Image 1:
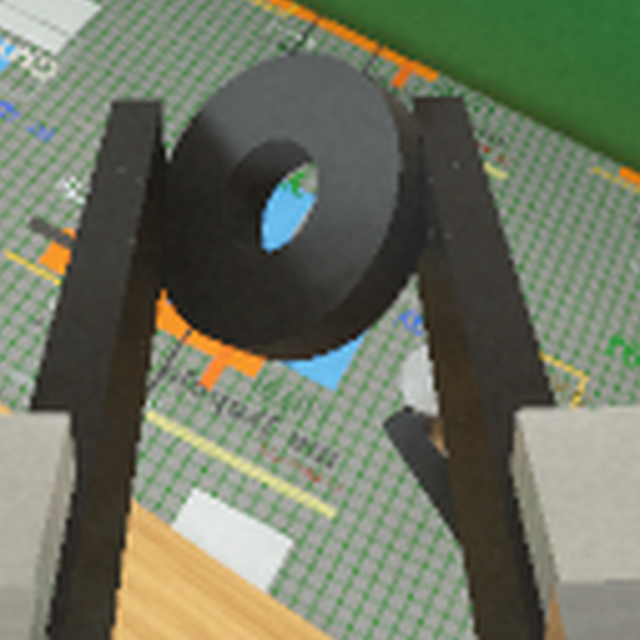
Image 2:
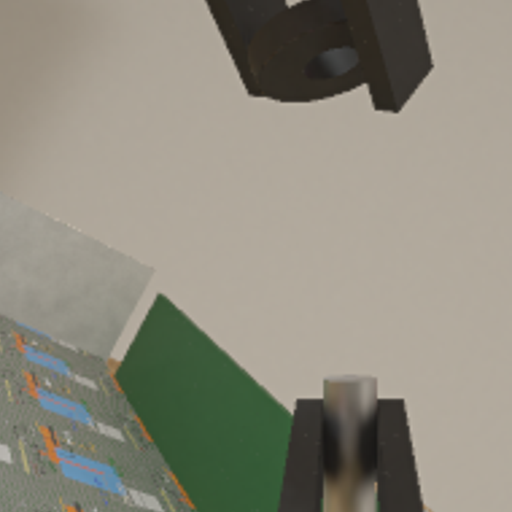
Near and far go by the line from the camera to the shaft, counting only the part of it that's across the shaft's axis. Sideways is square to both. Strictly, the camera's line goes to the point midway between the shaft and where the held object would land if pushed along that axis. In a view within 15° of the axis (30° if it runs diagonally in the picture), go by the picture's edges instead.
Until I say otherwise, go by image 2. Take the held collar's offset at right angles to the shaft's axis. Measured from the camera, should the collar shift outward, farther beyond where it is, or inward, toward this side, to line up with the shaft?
Inward

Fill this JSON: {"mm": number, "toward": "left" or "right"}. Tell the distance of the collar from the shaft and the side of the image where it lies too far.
{"mm": 3, "toward": "left"}

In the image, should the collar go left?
No

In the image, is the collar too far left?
Yes

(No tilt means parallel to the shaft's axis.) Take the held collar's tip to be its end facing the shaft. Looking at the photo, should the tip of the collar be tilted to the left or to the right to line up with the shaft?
To the left.

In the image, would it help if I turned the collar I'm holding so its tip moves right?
No

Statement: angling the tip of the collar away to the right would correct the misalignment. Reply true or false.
false

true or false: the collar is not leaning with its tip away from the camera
true

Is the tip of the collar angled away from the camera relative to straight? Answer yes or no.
no
